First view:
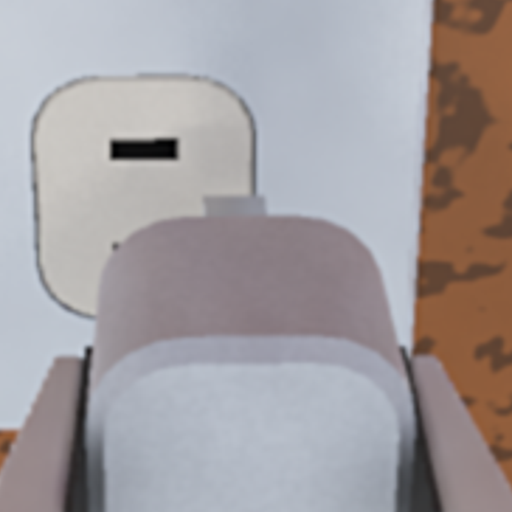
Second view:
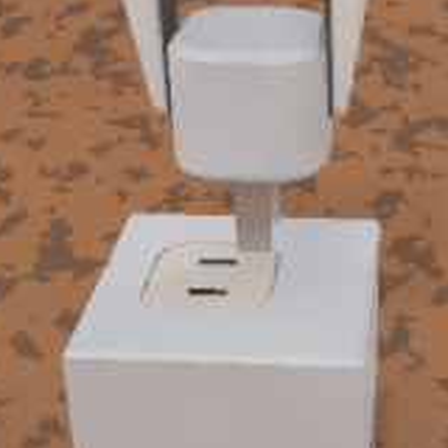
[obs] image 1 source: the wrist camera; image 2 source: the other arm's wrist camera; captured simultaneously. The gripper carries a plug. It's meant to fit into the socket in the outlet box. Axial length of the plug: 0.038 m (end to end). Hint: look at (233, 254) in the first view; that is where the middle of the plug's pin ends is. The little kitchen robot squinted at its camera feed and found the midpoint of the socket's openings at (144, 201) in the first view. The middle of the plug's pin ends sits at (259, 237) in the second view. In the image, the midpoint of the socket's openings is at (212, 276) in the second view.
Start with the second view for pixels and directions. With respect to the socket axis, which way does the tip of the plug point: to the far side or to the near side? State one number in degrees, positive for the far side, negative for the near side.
0
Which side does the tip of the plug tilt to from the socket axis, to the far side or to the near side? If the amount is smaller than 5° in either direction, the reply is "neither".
neither
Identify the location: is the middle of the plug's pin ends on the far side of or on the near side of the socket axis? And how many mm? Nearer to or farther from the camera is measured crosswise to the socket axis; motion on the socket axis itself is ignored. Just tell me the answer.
near side, 2.8 mm
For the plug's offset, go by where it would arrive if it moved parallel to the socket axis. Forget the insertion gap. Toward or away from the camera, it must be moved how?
Away from the camera
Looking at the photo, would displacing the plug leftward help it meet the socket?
Yes
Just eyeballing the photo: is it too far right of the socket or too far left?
It's too far right.
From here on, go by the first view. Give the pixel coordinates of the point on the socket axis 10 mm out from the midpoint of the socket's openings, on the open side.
(142, 248)
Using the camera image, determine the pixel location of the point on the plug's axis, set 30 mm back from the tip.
(246, 433)
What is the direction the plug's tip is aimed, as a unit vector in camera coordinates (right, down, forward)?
[-0.02, -0.37, 0.93]
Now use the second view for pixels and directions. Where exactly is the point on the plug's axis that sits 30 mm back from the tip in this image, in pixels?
(253, 77)
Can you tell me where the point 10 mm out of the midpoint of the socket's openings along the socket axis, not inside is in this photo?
(209, 227)
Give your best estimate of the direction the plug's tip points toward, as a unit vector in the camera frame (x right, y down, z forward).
[-0.01, 0.84, 0.54]
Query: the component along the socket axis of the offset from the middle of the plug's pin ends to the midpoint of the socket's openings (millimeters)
9.1 mm
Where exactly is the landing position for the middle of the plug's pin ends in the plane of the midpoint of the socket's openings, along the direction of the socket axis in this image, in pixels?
(260, 281)
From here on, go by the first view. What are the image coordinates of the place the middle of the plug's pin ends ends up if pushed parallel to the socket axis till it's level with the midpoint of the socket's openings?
(230, 212)
